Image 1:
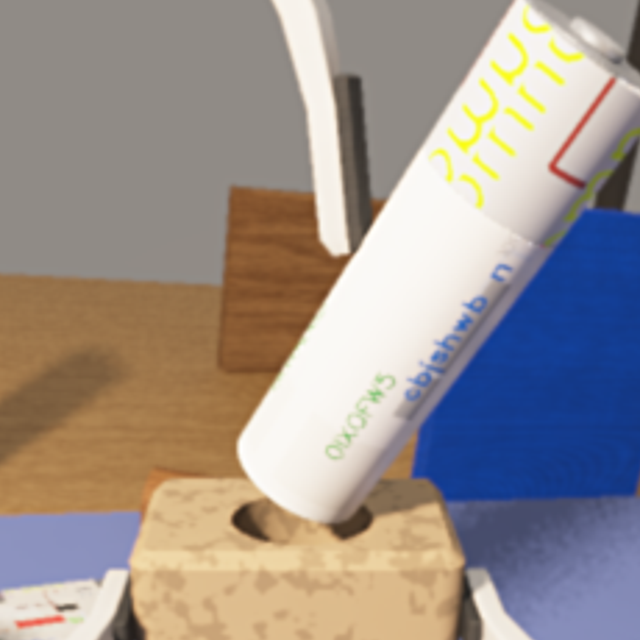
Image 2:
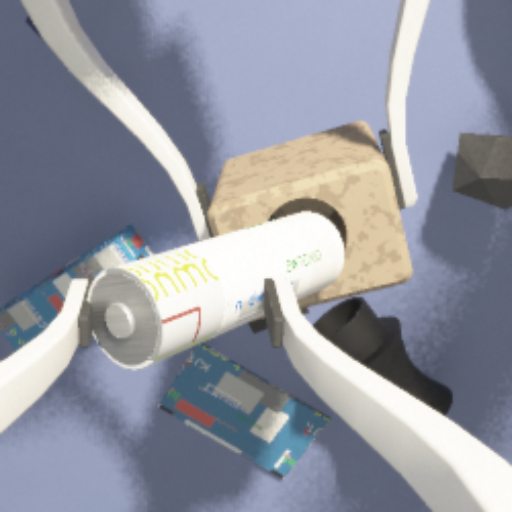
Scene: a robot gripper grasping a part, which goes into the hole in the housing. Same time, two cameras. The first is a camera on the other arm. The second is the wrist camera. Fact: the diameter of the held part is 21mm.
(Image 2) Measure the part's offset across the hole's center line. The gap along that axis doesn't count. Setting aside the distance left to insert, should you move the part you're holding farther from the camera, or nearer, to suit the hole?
Nearer
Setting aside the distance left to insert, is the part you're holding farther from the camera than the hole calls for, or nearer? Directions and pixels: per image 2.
Farther
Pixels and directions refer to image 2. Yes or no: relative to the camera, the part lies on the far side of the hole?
Yes
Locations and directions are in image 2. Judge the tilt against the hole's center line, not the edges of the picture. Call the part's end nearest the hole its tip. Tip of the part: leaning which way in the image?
Right
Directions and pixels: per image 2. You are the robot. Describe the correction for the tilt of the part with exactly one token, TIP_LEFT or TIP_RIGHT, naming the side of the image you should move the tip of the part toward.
TIP_LEFT
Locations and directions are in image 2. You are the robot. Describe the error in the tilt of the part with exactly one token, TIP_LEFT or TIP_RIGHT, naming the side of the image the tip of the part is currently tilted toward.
TIP_RIGHT
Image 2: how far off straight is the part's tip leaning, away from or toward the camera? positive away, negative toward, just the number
+9.3°
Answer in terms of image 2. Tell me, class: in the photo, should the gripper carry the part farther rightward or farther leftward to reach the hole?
It should carry it farther leftward.
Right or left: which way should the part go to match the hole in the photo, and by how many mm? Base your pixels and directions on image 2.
Left, 1.0 mm
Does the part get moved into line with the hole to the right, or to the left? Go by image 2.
left
